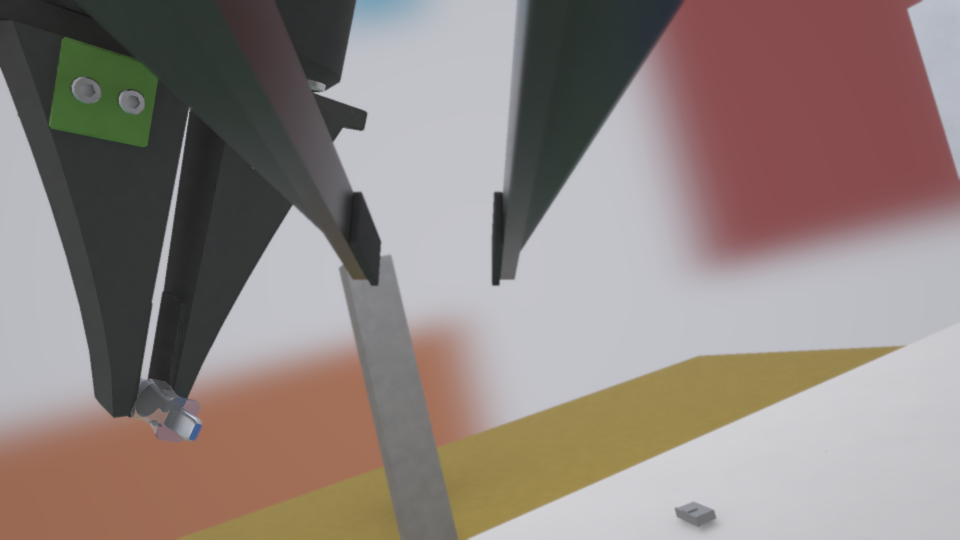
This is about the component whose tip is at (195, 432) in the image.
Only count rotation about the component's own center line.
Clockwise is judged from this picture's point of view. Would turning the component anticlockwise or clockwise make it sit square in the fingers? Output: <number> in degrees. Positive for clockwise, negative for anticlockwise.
-18.4
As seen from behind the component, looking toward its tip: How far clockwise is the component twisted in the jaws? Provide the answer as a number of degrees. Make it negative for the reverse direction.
-18.4
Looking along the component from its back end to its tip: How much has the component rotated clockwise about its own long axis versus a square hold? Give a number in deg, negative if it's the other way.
-18.4
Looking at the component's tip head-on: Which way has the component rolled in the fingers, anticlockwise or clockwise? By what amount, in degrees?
Clockwise, 18.4°
